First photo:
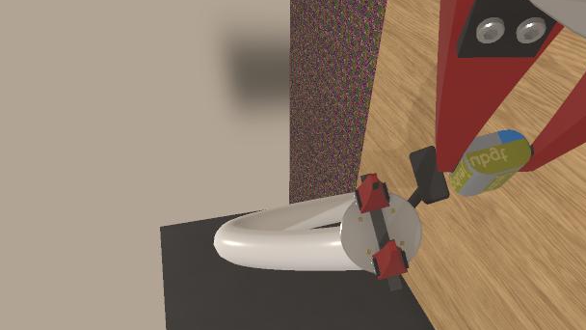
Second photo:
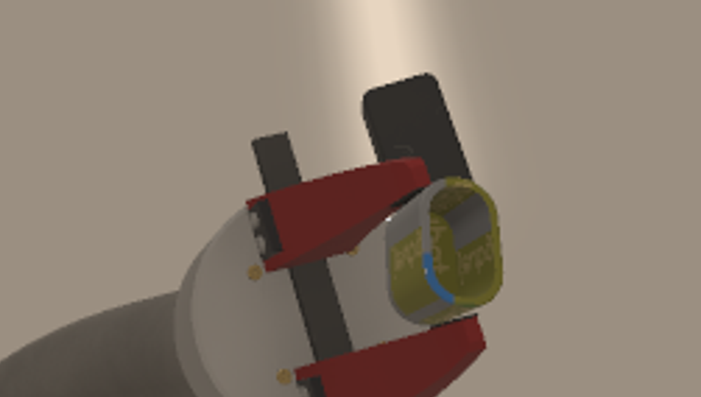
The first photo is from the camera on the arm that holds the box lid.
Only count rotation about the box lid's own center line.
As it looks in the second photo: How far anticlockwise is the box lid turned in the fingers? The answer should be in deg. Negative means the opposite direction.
-17
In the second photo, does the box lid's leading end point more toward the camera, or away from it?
toward
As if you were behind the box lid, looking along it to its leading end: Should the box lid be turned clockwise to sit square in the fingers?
yes
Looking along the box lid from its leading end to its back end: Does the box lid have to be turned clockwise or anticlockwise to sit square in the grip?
anticlockwise
